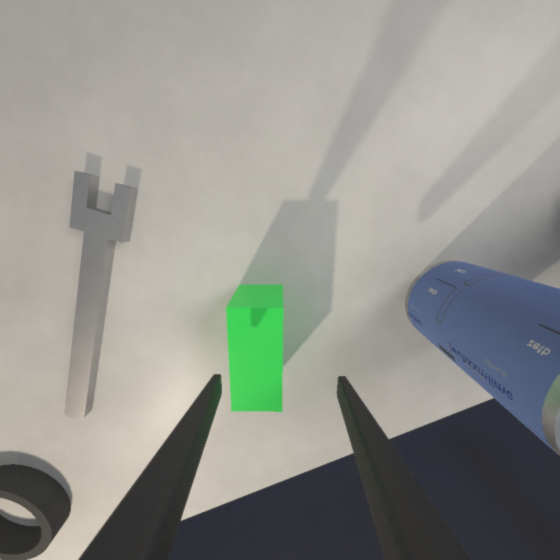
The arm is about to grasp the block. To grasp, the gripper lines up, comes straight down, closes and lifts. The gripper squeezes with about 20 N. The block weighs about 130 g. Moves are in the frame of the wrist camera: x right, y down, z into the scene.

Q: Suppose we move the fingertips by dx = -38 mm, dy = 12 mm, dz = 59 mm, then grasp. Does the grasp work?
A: No

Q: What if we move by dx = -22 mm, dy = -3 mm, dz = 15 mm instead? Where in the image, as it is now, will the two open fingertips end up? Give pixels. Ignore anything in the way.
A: (192, 368) and (297, 370)

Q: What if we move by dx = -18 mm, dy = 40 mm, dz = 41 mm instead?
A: (209, 416) and (299, 417)
